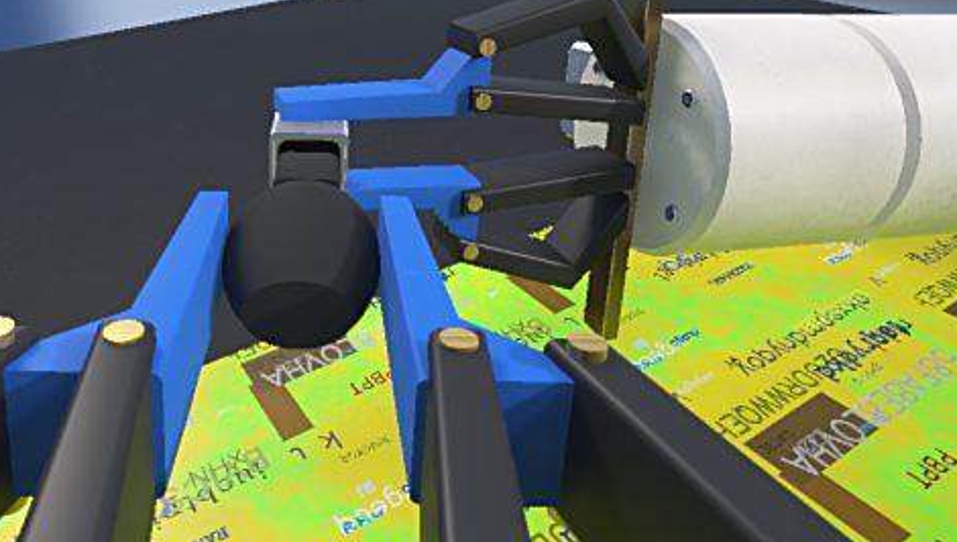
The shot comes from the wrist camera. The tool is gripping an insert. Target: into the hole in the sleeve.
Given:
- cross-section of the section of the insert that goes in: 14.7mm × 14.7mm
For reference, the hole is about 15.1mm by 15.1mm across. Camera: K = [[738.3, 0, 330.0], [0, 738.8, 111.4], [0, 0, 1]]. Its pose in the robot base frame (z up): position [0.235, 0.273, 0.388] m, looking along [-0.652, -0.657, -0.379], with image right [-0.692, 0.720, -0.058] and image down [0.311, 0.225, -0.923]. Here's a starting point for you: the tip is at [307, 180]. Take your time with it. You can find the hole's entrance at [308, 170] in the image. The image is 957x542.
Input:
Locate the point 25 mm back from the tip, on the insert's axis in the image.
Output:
[304, 221]
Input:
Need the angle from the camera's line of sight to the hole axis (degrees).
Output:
19
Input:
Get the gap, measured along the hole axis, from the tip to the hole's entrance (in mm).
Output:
10.4
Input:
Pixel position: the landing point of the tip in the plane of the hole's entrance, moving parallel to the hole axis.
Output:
[308, 167]
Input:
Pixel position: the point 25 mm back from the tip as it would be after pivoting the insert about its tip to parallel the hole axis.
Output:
[305, 221]
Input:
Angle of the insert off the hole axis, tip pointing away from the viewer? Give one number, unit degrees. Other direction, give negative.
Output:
0
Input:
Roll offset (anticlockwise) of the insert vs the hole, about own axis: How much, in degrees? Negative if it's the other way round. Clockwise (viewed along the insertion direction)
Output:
0
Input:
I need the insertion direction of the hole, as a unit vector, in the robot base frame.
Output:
[-0.70, -0.70, -0.14]
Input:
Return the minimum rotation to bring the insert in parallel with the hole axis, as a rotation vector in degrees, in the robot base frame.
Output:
[0, 0, 0]
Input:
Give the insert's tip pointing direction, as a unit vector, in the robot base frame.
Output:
[-0.71, -0.70, -0.14]
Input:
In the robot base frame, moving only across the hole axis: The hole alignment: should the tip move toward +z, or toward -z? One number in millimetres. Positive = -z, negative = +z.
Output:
0.9
